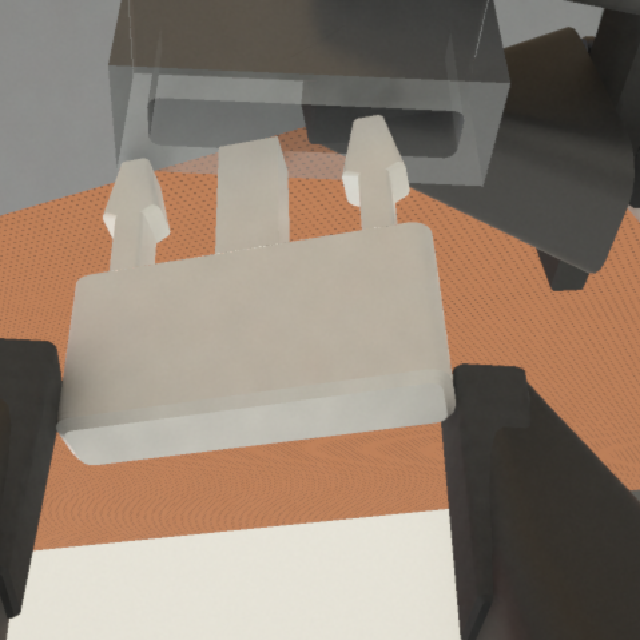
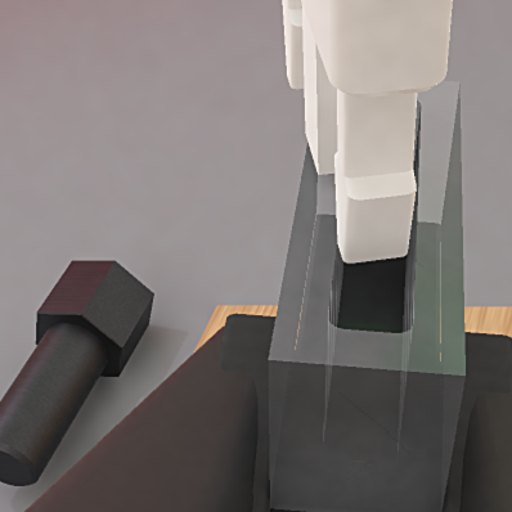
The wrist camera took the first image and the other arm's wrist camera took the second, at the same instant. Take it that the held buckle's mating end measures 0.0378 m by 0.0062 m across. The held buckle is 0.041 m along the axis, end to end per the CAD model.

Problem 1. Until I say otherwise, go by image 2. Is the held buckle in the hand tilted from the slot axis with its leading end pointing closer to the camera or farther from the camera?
Farther
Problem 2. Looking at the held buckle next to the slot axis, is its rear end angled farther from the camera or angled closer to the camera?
Closer
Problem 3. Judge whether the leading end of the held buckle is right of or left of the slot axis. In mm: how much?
Left, 4.3 mm
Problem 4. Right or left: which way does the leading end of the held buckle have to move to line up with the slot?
Right
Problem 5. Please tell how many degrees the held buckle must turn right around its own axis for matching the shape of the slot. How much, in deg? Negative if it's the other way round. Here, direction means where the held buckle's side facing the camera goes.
-15.5
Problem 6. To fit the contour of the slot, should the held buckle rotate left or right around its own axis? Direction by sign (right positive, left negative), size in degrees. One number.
-15.5
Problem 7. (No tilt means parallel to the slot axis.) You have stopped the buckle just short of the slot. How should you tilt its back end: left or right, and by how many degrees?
Right, 2.1°
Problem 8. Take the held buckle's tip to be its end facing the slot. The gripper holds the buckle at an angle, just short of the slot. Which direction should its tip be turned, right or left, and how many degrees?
Left, 2.1 degrees
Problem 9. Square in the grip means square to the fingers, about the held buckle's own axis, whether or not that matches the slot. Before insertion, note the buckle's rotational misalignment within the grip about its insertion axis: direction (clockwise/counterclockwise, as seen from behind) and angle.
Counterclockwise, 15.4°
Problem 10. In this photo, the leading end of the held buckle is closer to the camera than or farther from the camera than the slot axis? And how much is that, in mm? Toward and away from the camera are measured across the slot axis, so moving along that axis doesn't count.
Farther, 6.2 mm
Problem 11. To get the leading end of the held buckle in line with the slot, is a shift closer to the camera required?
Yes
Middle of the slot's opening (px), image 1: x=304, y=128
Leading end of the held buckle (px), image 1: x=253, y=156
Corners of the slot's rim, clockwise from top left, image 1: x=146, y=97, x=466, y=111, x=455, y=158, x=149, y=144
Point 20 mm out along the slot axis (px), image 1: x=304, y=241
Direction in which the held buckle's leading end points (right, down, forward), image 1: [0.01, -0.79, 0.61]
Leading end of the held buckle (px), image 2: x=341, y=154
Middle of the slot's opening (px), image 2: x=380, y=196
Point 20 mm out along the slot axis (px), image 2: x=395, y=7
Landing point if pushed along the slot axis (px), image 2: x=340, y=159
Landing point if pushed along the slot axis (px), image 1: x=253, y=153
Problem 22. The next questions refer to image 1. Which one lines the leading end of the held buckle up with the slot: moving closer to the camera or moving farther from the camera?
Closer
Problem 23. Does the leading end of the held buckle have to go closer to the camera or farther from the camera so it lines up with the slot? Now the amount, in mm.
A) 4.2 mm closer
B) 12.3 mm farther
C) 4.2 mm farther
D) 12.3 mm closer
A
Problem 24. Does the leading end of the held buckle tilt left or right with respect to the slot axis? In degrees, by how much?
Left, 1.6 deg
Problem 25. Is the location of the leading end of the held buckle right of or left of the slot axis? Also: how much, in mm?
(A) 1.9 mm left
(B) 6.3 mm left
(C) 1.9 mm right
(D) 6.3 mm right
B
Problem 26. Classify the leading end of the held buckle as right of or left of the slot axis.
Left
